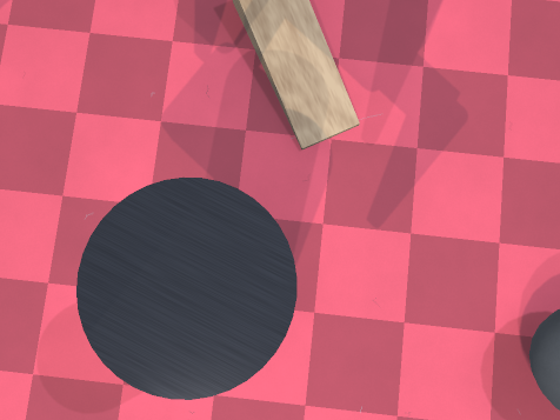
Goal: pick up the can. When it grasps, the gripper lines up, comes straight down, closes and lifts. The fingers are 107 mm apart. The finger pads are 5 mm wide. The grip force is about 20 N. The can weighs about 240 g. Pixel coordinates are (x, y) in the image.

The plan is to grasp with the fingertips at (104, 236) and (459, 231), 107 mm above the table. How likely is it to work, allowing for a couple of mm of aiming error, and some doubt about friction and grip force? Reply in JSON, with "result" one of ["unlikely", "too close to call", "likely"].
{"result": "unlikely"}
